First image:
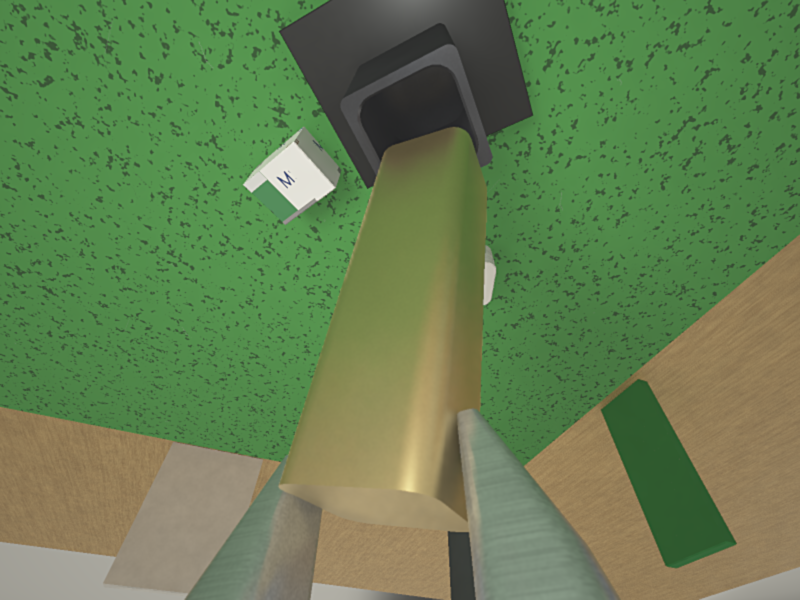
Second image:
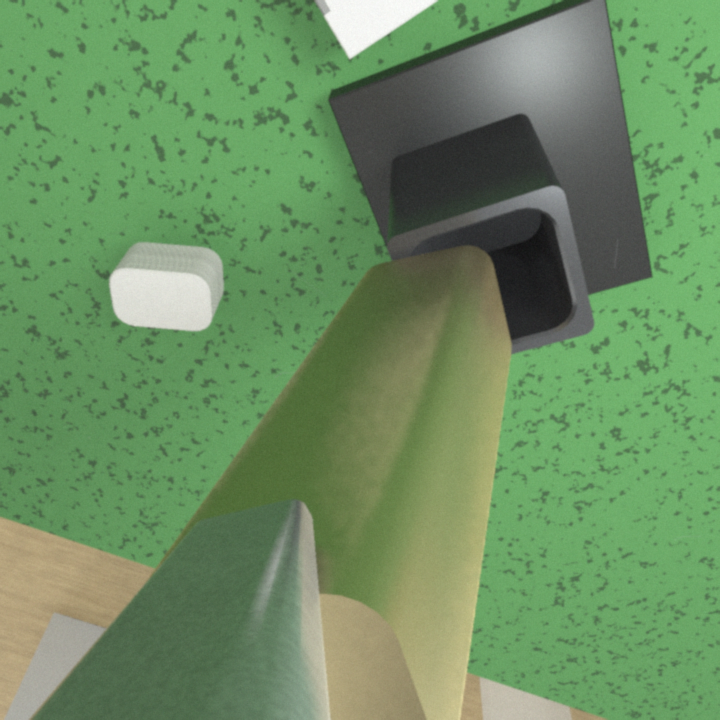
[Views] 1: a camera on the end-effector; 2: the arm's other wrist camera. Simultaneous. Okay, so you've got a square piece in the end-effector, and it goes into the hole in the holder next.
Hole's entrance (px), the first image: (419, 133)
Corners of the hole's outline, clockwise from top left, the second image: (403, 248), (548, 202), (578, 324), (446, 359)
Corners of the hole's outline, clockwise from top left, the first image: (352, 107), (447, 58), (481, 156), (396, 193)
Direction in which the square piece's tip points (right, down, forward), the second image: [0.25, -0.43, 0.86]
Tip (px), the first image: (435, 176)
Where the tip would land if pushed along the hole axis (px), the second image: (435, 304)
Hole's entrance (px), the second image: (493, 287)
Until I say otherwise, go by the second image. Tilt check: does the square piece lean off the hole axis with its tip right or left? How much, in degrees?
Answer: Right, 9.4 degrees
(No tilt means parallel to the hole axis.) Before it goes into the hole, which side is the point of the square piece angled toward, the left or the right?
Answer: It's angled toward the right.
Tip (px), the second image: (436, 316)
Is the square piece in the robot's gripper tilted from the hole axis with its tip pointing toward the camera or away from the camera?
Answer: Away
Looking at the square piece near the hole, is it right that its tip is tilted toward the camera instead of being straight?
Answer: No
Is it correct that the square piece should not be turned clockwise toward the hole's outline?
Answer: Yes
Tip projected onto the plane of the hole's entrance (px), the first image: (435, 169)
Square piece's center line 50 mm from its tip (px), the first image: (422, 258)
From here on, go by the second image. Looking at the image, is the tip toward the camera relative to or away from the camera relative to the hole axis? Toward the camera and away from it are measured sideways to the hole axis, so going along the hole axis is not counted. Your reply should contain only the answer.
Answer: Away
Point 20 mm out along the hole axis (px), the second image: (500, 324)
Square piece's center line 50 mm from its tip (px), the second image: (403, 400)
